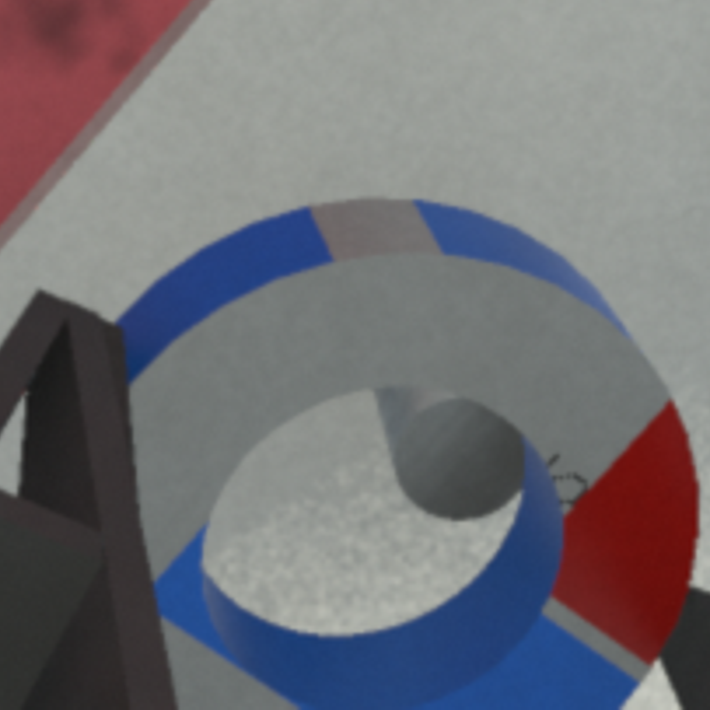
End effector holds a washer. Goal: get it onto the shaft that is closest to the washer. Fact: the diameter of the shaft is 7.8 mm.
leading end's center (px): (354,481)
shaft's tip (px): (463,459)
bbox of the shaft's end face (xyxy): [394, 396, 532, 520]
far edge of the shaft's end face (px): (479,518)
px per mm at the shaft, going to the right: 17.8
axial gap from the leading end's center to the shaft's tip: 5.8 mm
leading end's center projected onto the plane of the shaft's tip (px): (341,423)
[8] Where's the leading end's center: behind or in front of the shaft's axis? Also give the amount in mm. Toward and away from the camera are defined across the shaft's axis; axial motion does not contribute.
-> in front, 4.1 mm
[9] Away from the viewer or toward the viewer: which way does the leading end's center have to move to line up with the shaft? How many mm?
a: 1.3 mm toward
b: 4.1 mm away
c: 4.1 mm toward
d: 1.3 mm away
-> b
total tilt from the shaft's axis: 5.6°
